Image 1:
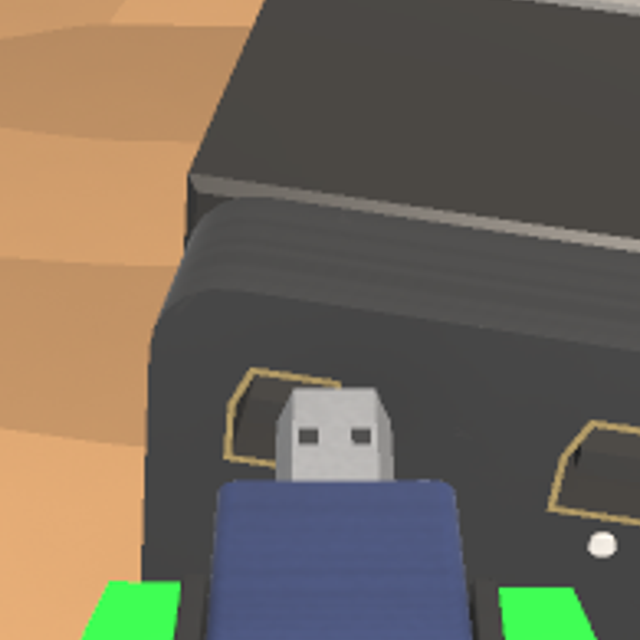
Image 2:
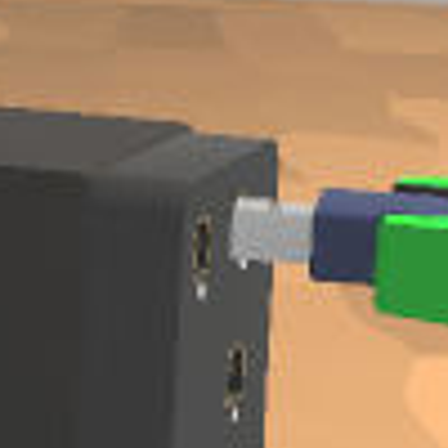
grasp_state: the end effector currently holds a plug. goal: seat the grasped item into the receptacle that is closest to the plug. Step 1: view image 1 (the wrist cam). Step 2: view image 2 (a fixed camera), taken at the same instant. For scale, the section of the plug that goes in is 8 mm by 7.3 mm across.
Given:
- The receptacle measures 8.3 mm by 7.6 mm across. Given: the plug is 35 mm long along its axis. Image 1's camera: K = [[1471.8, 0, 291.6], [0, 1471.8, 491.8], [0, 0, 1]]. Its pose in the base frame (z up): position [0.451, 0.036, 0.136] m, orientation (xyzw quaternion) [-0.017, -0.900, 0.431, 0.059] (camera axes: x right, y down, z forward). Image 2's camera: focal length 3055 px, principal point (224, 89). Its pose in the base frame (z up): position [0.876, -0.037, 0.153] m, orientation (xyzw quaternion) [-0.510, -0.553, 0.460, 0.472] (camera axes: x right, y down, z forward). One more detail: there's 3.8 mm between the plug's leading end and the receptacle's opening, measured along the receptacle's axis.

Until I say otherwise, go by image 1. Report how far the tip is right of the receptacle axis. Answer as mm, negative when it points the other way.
+3.2
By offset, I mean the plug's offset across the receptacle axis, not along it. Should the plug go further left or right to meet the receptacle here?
left
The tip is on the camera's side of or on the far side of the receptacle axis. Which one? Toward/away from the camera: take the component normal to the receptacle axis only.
camera's side
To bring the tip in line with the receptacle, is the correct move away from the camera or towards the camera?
away
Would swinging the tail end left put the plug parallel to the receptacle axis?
yes
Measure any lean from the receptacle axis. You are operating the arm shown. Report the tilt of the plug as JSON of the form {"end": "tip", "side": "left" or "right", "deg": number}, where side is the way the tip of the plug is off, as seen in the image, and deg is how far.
{"end": "tip", "side": "left", "deg": 7}
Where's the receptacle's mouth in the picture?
(289, 422)
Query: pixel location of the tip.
(333, 429)
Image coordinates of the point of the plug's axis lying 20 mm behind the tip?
(337, 627)
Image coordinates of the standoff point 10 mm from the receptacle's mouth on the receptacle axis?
(269, 505)
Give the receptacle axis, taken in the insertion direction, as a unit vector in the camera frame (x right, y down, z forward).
[0.14, -0.61, 0.78]
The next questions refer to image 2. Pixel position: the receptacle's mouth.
(201, 246)
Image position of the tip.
(234, 226)
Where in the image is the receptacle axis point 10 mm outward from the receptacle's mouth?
(268, 253)
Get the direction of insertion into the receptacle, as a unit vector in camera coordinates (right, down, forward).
[-0.97, -0.08, 0.25]
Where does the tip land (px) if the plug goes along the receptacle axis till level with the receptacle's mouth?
(209, 224)
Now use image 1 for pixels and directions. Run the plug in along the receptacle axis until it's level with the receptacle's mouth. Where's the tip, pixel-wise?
(339, 398)
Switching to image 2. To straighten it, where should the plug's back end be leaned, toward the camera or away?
It should be leaned toward the camera.
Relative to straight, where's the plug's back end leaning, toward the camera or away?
It's leaning away from the camera.
